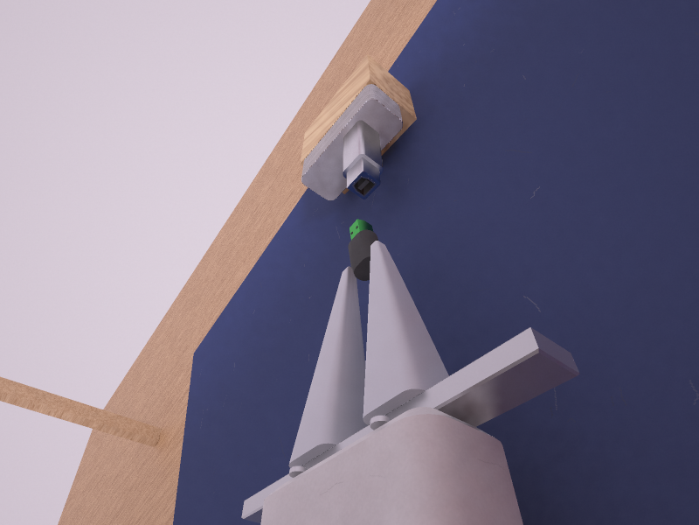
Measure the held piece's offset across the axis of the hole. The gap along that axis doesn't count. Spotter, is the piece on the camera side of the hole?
Yes

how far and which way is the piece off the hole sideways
2.6 mm left

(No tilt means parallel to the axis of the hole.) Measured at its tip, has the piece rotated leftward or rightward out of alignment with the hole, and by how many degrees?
Leftward, 5°

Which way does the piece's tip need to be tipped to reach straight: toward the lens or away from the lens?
Toward the lens, by 6°.
